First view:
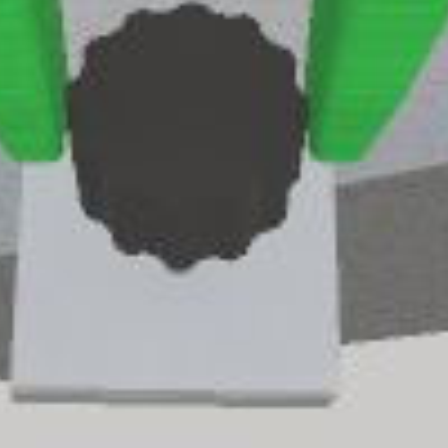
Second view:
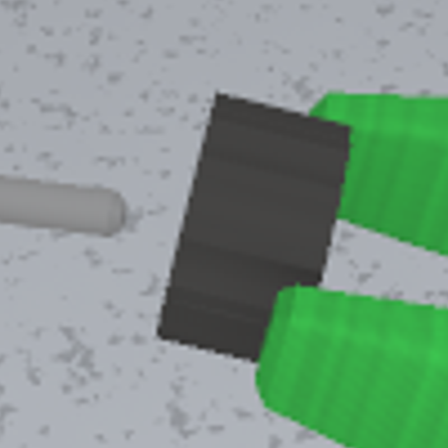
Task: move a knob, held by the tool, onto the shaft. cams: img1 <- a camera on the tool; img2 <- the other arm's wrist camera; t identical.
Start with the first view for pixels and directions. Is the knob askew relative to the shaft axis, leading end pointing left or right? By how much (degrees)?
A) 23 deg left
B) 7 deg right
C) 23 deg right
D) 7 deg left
B
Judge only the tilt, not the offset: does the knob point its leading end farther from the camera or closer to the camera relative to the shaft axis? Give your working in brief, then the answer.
Leading end at [186, 167]
10 mm back along its center line: [186, 128]
If it were straight, that would be at [192, 143]
The difference has a component of 13.4 px farther from the camera
At about 7.17 px/mm, that's 13.4 / 7.17 = 1.9 mm
Its tail end leans asin(1.9 / 10) = 11° that way, so its leading end points closer to the camera
Final answer: Closer
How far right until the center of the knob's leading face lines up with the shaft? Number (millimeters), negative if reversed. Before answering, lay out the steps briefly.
Leading end at [186, 167], shaft at [199, 188]
Gap along the axis ≈ 7.1 mm
Pushed straight on, it lands at [182, 182]
Its miss has a component of 17.8 px left
Scale that way ≈ 7.0 px/mm
Offset = 17.8 / 7.0 = 2.5 mm
Final answer: 2.5
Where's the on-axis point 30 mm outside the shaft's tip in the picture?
[220, 114]
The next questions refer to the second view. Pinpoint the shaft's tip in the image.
[124, 215]
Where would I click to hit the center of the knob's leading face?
[185, 214]
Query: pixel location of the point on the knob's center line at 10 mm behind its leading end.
[264, 234]
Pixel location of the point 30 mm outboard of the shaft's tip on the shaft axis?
[366, 246]
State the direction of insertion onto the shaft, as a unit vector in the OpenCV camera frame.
[-0.98, -0.12, 0.17]
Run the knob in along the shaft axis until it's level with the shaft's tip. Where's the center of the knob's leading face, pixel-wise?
[129, 207]
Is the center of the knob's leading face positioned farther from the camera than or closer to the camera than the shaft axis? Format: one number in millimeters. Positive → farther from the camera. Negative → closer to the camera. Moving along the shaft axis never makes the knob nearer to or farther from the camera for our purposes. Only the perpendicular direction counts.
2.4
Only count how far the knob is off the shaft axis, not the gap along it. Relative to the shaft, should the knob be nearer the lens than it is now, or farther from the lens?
Nearer
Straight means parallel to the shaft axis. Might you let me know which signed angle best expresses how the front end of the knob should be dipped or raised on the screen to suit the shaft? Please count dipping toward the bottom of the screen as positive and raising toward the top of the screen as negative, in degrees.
+7°
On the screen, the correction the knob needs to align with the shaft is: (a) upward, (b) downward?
(b) downward
